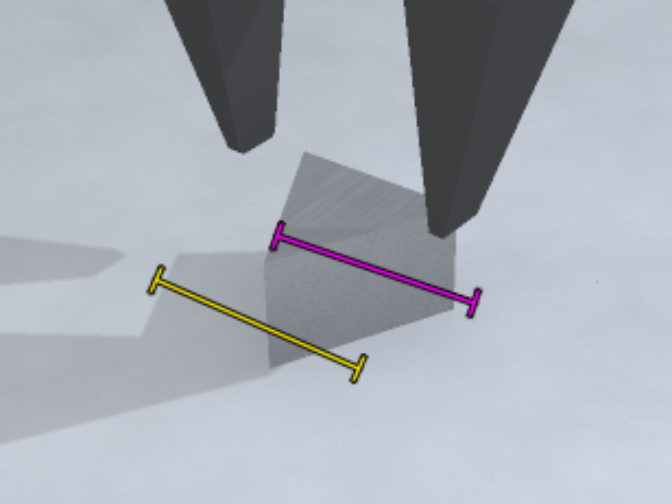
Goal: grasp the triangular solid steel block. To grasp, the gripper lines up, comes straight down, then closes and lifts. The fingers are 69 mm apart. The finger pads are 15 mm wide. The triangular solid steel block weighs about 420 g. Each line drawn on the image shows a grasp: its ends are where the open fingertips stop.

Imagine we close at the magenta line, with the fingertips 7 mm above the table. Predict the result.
It's held firmly, and lifts cleanly.
